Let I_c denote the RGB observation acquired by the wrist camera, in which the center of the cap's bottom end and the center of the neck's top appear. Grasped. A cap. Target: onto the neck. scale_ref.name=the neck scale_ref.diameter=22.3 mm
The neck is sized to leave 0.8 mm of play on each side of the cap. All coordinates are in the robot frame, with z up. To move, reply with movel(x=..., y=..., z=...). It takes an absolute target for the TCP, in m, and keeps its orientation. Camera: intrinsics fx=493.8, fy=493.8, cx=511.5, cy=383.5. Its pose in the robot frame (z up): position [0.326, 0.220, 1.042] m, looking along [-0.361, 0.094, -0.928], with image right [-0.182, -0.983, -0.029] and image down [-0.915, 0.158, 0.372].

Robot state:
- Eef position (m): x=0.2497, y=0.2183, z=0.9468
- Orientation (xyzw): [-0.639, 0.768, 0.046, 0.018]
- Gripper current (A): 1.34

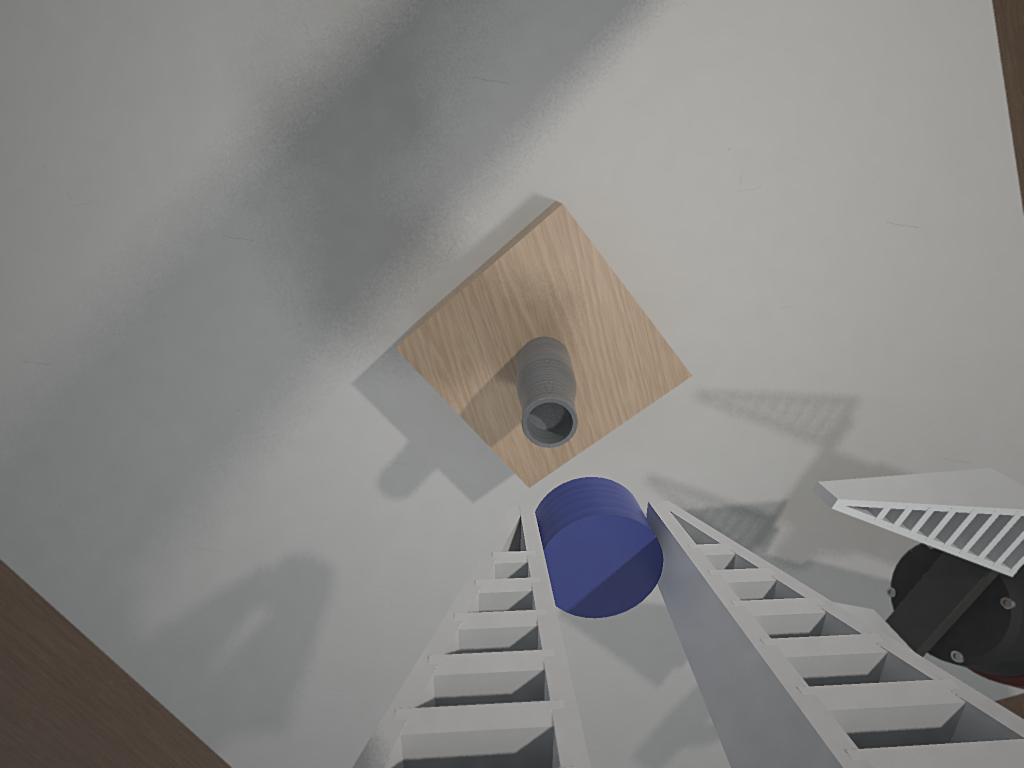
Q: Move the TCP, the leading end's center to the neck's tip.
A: movel(x=0.2400, y=0.2256, z=0.8700)
